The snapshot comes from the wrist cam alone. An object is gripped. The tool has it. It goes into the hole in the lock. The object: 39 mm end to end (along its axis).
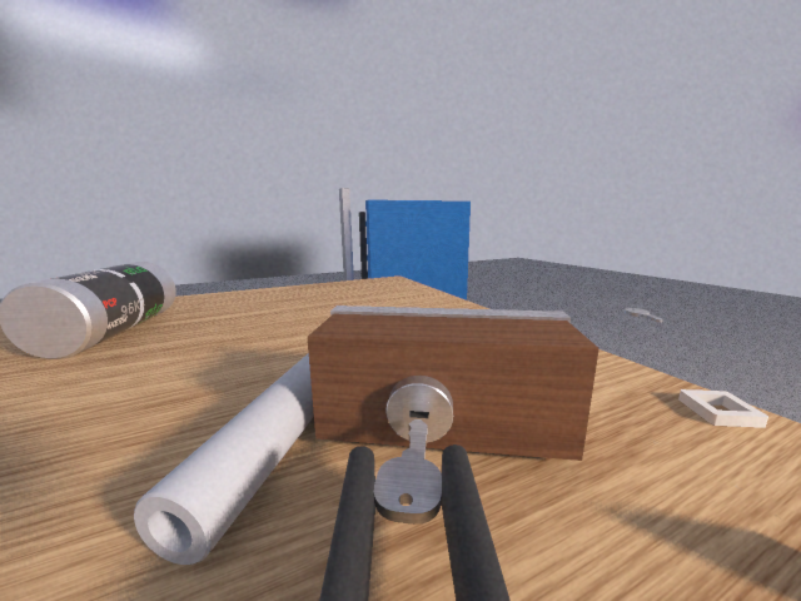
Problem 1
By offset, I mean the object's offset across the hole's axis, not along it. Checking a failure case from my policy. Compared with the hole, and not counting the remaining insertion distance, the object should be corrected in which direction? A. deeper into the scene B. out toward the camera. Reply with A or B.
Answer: B
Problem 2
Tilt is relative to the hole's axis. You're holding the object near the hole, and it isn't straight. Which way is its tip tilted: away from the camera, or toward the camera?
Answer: toward
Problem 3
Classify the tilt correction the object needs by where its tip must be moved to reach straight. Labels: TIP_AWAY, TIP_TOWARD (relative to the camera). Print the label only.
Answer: TIP_AWAY
